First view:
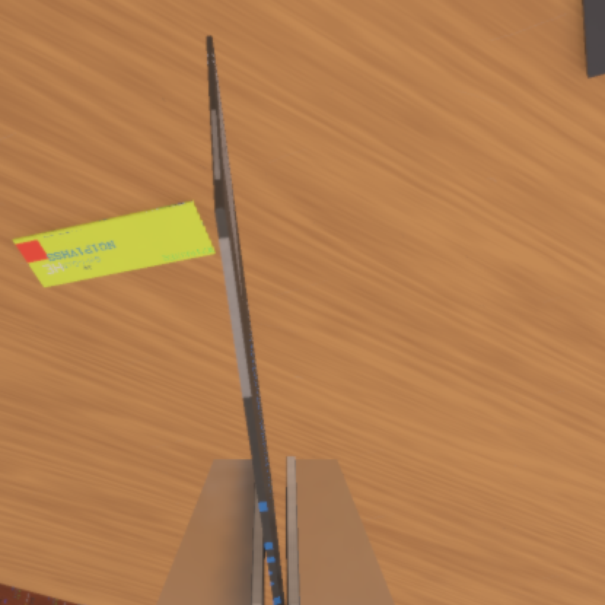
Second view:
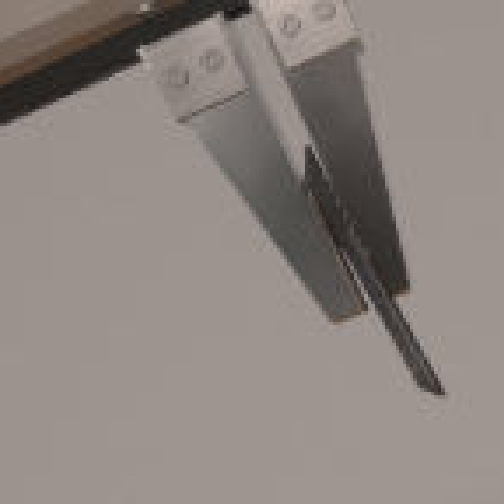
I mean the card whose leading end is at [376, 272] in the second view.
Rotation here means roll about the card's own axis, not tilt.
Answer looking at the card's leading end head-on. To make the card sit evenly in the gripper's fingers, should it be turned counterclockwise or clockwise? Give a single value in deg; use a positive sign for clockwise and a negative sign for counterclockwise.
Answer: 5
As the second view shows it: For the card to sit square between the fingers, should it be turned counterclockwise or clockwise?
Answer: Clockwise
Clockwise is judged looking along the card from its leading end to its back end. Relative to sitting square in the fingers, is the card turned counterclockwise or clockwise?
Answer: Counterclockwise
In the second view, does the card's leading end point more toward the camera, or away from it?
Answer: Toward
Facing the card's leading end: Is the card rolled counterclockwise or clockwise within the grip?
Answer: Counterclockwise
